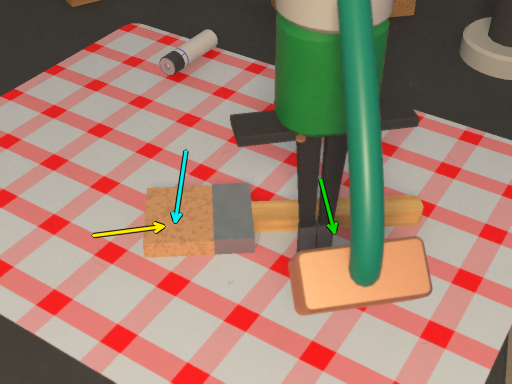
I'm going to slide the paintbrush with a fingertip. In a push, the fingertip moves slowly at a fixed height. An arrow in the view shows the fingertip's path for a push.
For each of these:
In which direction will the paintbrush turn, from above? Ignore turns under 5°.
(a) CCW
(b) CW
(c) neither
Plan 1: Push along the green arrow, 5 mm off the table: b
